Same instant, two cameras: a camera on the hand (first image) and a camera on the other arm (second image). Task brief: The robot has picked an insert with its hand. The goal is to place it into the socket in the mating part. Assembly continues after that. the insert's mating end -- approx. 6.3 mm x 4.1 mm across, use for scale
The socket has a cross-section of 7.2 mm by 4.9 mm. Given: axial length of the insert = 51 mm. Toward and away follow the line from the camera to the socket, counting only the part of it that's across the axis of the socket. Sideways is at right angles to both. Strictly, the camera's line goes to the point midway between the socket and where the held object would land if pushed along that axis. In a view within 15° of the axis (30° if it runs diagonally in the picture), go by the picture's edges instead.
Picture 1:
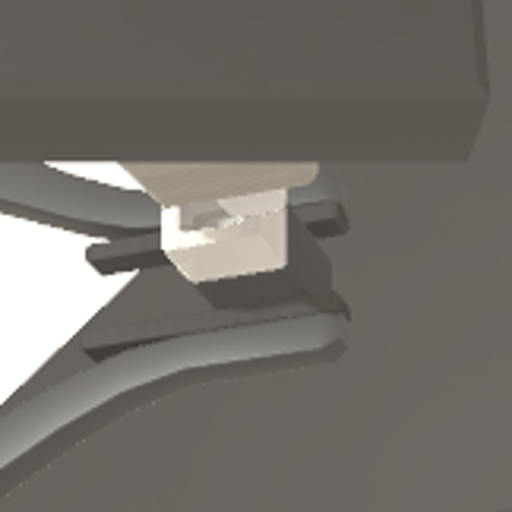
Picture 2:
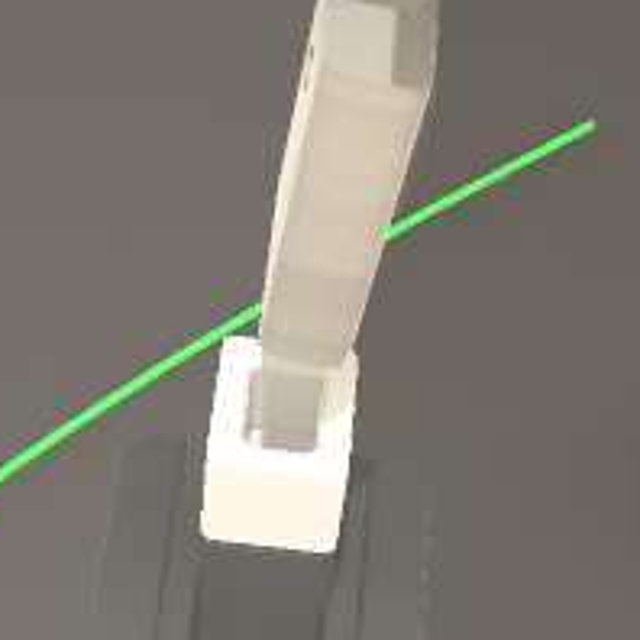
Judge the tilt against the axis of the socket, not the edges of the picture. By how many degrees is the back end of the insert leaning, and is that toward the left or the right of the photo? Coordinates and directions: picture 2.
5°, toward the right.

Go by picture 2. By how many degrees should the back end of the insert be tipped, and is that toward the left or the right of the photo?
5°, toward the left.

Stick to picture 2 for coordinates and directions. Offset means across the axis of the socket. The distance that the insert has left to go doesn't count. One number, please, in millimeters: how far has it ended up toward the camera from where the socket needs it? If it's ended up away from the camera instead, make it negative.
-5.5 mm

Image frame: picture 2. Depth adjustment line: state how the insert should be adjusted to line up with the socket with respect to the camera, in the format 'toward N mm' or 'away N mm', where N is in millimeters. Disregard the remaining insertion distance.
toward 5.5 mm
